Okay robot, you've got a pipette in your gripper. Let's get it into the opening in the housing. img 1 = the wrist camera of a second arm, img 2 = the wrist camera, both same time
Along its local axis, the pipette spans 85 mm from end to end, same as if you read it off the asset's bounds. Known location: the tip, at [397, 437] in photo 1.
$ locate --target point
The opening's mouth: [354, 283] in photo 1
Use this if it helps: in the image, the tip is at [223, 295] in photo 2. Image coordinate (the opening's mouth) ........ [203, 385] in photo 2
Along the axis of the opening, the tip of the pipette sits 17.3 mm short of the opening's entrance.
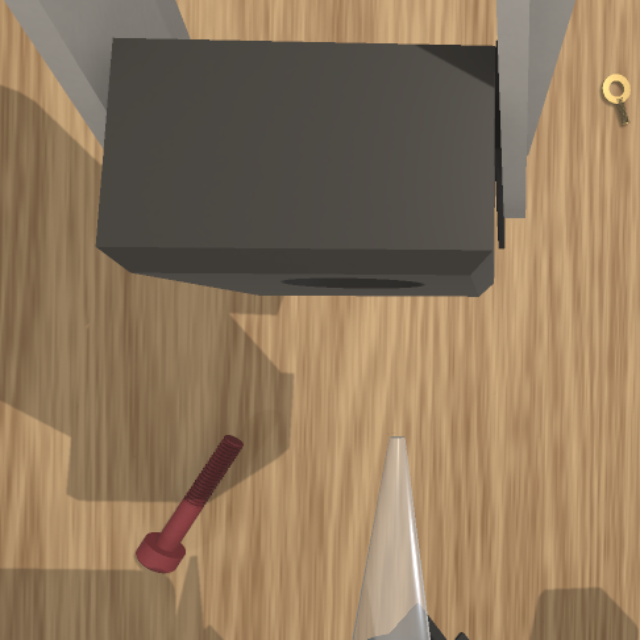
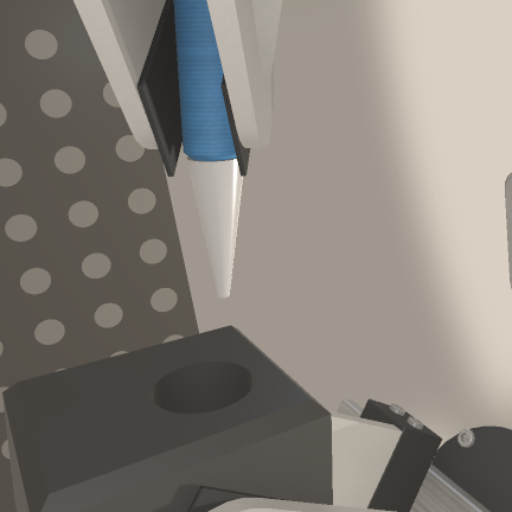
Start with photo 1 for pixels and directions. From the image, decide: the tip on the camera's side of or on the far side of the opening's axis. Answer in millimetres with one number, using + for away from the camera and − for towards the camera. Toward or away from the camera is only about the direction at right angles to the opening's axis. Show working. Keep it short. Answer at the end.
Photo 1: tip at [397, 437], opening at [354, 283]
Photo 2: tip at [223, 295], opening at [203, 385]
Let g be the gap along the axis, d the offset away from photo 1's camera, and s the offset to the right in photo 1
s ≈ 5.3 mm
In photo 1 it looks 17.1 mm out along the axis: 1.0 g + 0.07 d = 17.1
In photo 2 it looks 3.8 mm across the axis (right is positive): -0.99 d + 0.16 s = 3.8
Solving: g = 17.3 mm, d = -3.0 mm
Answer: -3.0
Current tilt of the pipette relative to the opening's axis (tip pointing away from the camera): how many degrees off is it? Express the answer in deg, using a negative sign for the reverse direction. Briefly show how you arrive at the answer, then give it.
Tip at [397, 437]
20 mm back along its center line: [391, 626]
If it were straight, that would be at [392, 626]
The difference has a component of 0.4 px away from the camera
At about 3.66 px/mm, that's 0.4 / 3.66 = 0.1 mm
Its tail end leans asin(0.1 / 20) = 0° that way
Answer: 0
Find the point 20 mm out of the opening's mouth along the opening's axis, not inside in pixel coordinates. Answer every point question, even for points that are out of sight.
[348, 458]
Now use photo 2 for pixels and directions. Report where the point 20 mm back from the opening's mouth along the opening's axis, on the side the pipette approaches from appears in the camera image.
[197, 271]
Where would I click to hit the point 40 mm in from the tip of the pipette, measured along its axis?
[209, 37]
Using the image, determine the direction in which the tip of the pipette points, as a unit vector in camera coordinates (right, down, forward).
[0.01, 0.98, 0.18]
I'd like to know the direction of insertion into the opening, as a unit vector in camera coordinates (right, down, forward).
[0.00, 0.98, 0.18]
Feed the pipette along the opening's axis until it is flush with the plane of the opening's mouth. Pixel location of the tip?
[228, 396]
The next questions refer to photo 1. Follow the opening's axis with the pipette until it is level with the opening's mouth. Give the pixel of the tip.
[401, 282]
